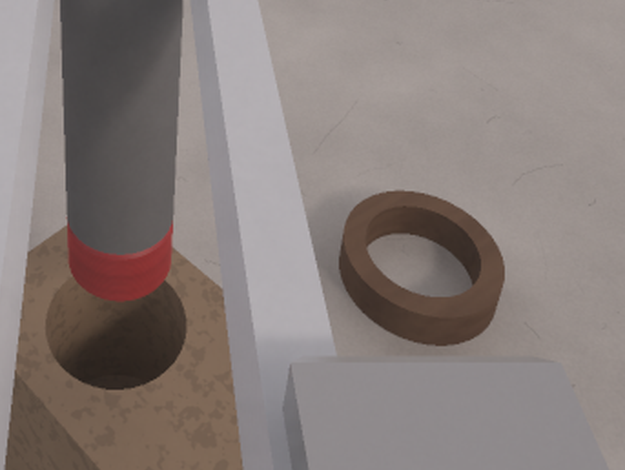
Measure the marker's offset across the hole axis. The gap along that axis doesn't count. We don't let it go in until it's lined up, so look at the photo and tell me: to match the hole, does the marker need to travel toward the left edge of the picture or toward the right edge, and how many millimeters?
Toward the left edge, 1 mm
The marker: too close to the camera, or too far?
Too close
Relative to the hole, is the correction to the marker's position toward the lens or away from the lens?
Away from the lens
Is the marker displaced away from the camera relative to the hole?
No
